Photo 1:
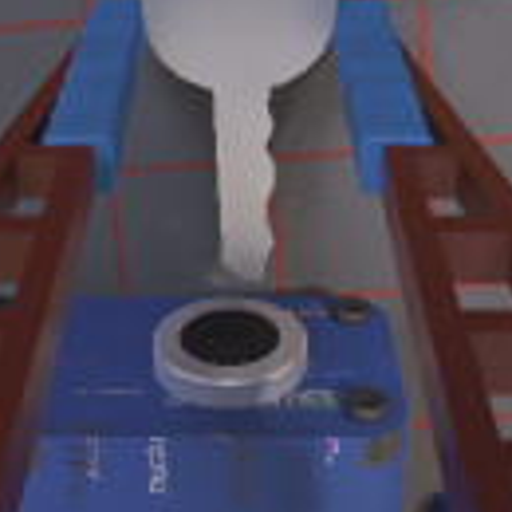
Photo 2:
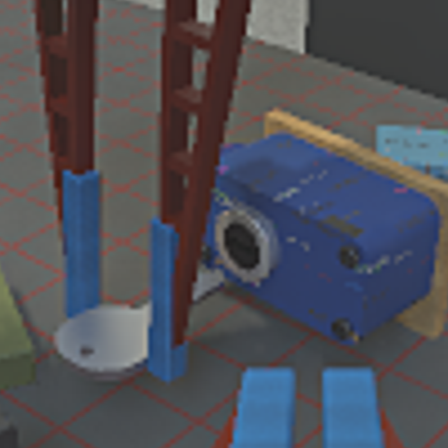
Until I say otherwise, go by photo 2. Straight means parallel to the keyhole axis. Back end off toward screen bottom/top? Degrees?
Toward screen bottom, 2°
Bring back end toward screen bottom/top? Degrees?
Toward screen top, 2°
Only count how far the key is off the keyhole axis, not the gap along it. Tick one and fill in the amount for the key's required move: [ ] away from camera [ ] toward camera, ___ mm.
Toward camera, 8.2 mm
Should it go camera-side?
Yes.
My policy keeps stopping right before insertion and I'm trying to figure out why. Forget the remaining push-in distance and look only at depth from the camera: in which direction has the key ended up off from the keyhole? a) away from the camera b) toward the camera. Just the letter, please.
a
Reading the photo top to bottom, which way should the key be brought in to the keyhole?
Toward the top
